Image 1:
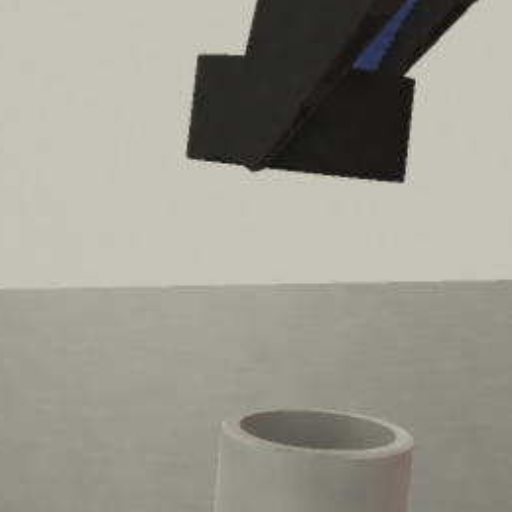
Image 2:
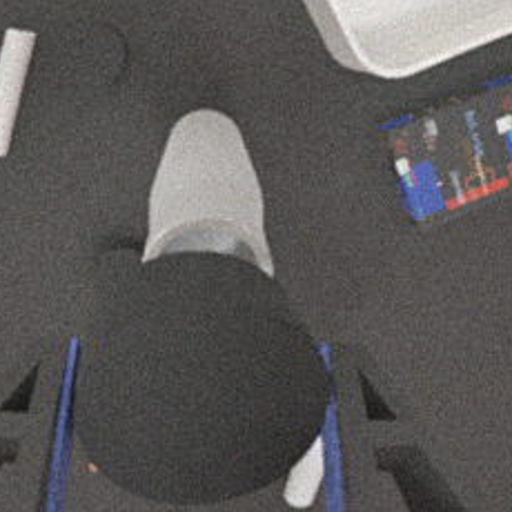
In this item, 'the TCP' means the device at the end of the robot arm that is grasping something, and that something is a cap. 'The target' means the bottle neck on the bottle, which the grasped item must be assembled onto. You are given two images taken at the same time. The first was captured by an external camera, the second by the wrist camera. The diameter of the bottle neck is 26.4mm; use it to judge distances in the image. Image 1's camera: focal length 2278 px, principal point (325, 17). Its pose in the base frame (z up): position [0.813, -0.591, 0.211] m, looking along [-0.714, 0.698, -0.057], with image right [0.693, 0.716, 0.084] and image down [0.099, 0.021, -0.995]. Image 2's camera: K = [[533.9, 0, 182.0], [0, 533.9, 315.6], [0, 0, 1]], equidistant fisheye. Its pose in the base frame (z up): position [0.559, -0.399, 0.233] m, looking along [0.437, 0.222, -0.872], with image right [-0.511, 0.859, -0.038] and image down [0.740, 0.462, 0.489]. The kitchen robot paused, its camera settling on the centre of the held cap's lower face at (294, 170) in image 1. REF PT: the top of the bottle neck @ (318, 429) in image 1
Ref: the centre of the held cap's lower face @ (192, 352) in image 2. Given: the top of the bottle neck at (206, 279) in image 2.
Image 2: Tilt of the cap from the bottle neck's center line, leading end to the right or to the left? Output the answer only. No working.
Left
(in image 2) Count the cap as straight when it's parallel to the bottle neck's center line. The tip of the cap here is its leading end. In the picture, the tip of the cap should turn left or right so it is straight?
right
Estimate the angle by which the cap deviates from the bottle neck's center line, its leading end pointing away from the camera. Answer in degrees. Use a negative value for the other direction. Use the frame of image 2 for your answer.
0
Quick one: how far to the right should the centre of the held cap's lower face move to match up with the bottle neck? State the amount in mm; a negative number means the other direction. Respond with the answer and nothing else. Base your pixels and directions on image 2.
2.2
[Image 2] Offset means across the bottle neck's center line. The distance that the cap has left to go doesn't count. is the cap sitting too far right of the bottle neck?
no
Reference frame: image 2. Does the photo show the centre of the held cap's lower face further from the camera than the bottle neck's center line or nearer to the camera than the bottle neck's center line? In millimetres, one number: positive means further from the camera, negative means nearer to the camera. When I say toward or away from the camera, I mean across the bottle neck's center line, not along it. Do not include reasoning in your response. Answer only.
-5.7
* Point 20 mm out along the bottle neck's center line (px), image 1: (330, 284)
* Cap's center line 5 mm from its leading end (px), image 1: (299, 133)
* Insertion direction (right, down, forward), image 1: [-0.08, 0.99, 0.06]
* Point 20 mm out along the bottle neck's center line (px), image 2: (207, 331)
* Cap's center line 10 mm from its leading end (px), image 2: (201, 397)
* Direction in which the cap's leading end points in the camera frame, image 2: [-0.10, -0.48, 0.87]
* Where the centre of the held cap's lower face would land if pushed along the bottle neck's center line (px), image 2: (196, 252)
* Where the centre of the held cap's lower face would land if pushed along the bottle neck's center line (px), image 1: (273, 427)
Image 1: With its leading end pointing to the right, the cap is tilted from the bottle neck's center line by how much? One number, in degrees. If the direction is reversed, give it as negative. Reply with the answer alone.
-2
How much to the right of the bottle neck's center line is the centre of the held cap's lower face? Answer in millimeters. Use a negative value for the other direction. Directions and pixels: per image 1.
-6.1
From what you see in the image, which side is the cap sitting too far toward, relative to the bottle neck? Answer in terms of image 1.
The left
